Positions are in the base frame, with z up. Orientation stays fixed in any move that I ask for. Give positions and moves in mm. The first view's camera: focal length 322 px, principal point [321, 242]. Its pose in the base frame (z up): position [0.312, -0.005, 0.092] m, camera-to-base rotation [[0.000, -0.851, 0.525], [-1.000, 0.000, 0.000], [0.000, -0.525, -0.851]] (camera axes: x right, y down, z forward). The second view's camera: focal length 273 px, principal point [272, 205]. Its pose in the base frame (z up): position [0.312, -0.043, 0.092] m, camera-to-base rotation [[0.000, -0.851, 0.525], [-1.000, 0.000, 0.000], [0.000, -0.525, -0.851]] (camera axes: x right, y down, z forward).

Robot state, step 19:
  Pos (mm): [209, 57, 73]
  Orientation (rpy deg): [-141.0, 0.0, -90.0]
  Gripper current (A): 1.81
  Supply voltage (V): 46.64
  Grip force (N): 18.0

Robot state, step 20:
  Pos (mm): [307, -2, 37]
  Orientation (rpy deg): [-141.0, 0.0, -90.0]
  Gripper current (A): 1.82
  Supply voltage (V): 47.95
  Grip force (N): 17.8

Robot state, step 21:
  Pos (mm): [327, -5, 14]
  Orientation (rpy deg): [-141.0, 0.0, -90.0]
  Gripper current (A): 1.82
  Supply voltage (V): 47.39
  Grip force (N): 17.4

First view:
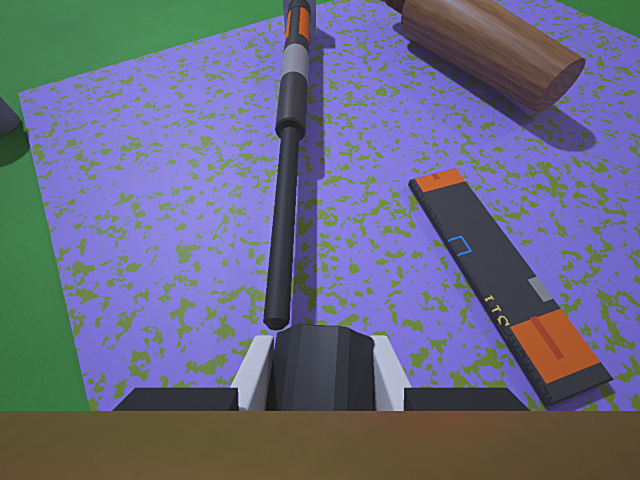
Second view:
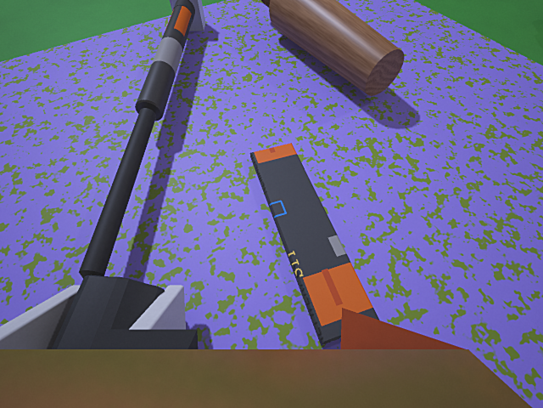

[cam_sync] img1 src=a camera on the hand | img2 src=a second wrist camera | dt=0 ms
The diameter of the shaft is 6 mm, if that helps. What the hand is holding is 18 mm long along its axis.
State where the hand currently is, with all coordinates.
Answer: [327, -5, 14]

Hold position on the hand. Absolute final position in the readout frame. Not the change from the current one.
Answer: [327, -5, 14]
